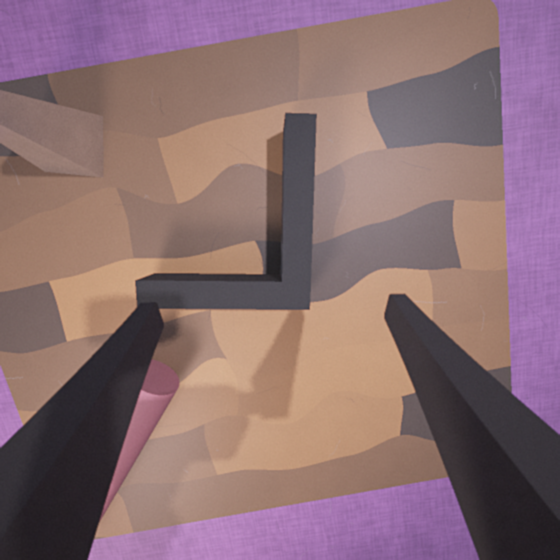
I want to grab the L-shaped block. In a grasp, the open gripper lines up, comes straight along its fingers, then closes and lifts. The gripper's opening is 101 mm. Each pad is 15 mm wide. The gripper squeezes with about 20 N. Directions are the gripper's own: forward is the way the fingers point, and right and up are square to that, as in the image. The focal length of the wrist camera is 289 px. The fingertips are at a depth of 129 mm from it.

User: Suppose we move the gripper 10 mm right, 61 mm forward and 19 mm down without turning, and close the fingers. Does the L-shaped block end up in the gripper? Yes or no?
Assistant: No
